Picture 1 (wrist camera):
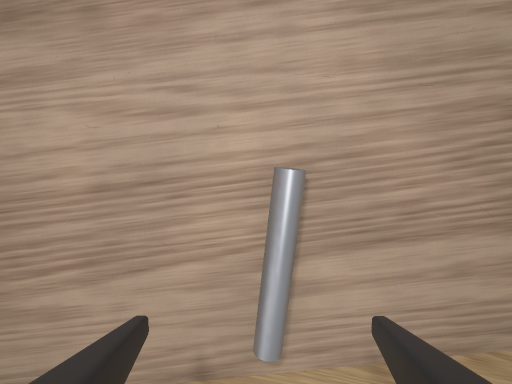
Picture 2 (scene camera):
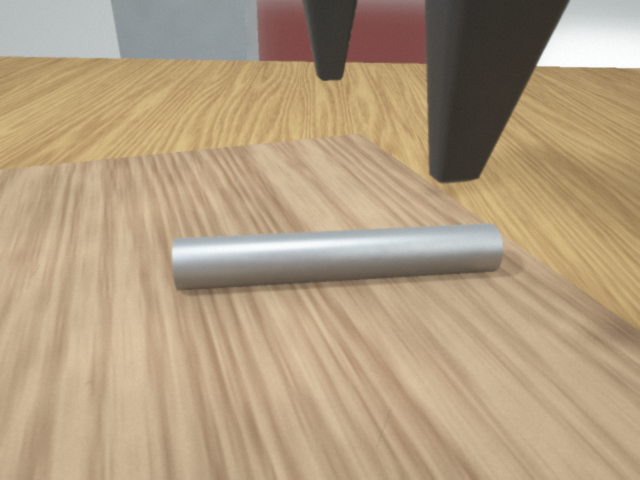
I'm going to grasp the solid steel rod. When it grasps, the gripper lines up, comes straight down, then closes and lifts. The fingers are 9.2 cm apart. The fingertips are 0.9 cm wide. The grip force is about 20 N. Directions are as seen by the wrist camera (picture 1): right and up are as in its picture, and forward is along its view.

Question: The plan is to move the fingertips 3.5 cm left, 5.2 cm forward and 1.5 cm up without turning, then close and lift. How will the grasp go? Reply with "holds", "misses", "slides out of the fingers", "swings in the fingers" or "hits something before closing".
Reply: hits something before closing

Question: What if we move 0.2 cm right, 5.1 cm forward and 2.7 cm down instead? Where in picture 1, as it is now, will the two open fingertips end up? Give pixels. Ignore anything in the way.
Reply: [183, 332] and [341, 332]

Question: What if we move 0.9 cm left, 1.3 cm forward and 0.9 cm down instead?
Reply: [139, 331] and [341, 332]

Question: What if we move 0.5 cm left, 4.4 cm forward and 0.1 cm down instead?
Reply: [168, 292] and [332, 292]

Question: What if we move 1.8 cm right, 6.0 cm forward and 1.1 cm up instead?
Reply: [213, 263] and [363, 263]

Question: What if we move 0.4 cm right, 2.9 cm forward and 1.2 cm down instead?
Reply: [177, 322] and [357, 322]

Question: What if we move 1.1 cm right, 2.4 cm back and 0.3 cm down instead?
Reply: [154, 365] and [432, 366]
